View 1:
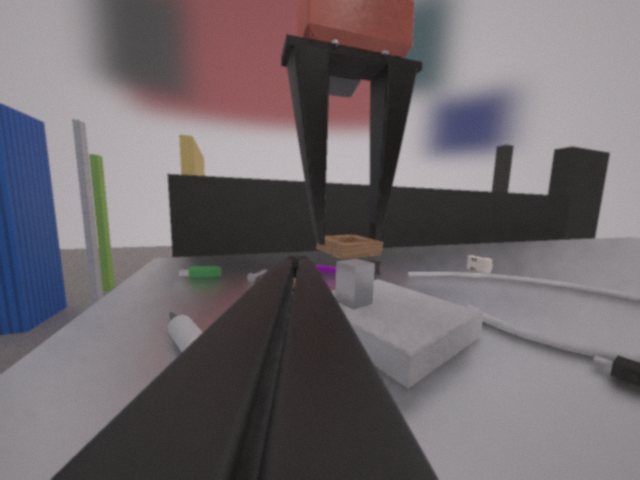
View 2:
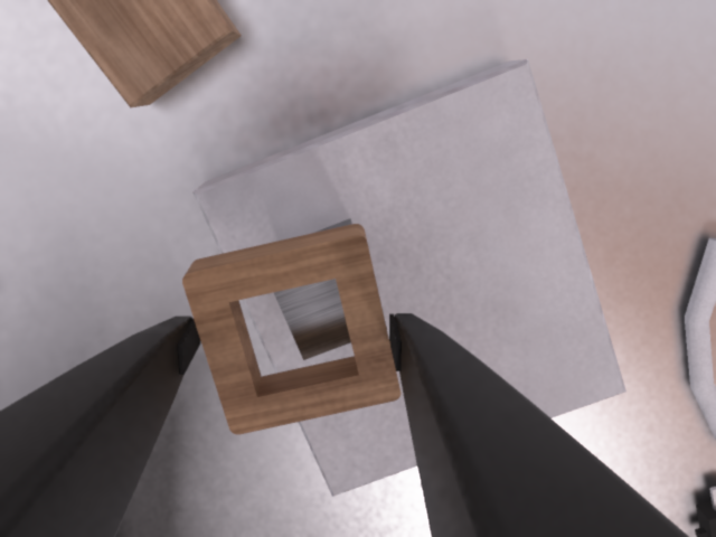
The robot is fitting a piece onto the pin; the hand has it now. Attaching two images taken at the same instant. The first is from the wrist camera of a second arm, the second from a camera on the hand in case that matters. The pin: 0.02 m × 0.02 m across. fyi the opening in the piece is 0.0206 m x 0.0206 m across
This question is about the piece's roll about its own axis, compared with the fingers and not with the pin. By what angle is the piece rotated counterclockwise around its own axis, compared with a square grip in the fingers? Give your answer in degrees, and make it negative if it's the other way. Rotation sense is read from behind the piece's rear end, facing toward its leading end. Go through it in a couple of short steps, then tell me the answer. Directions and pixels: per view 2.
Across its leading end, its midline runs from (214, 340) to (381, 303)
Square in the fingers, that would run from (210, 323) to (382, 320)
So it's rolled about 12° counterclockwise
=> +12

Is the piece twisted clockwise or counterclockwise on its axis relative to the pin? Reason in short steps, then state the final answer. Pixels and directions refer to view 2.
Across its leading end, its midline runs from (214, 340) to (381, 303)
Matched to the pin, that would run from (218, 351) to (377, 291)
So it's rolled about 8° clockwise
=> clockwise

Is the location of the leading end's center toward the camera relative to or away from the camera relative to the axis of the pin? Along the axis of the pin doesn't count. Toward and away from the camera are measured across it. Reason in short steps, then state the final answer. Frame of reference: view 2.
View 2: leading end at (297, 321), pin at (328, 305)
View 1: leading end at (348, 251), pin at (355, 262)
Let g be the gap along the axis, d the offset away from view 2's camera, and s the offset to the right in view 2
s ≈ -6.4 mm
In view 2 it looks 3.4 mm out along the axis: 0.32 g + 0.94 d + 0.06 s = 3.4
In view 1 it looks 7.8 mm out along the axis: 0.98 g - 0.21 d + 0.08 s = 7.8
Solving: g = 8.7 mm, d = 1.1 mm
=> away

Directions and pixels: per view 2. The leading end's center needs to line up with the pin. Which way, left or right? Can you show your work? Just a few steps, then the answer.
Leading end at (297, 321), pin at (328, 305)
Gap along the axis ≈ 8.7 mm
Pushed straight on, it lands at (299, 307)
Its miss has a component of 29.4 px left
Scale that way ≈ 4.6 px/mm
Offset = 29.4 / 4.6 = 6.4 mm
=> right
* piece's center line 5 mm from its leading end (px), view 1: (348, 244)
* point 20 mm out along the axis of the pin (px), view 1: (356, 236)
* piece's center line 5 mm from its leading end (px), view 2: (296, 331)
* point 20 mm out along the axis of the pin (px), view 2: (328, 339)
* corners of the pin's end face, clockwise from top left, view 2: (268, 280), (355, 247), (387, 329), (303, 360)
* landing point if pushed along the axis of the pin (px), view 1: (347, 263)

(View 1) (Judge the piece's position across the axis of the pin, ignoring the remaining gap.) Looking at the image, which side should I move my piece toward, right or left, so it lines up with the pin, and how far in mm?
Right, 5.7 mm
